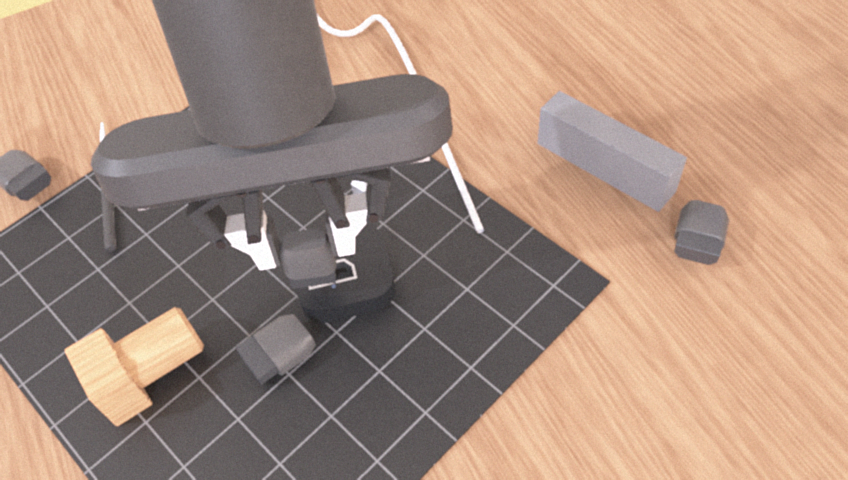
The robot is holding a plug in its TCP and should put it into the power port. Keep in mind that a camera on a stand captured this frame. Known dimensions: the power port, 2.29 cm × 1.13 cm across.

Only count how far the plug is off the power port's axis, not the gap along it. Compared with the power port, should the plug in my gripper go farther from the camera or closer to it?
It should go farther from the camera.
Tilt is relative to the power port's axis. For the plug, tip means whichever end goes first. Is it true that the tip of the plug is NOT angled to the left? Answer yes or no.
no
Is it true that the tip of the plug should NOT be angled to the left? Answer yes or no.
yes
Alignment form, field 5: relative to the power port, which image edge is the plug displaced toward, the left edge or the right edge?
Left edge
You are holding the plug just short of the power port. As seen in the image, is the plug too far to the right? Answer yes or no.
No
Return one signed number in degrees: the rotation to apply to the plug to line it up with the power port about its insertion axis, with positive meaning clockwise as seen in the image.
-6
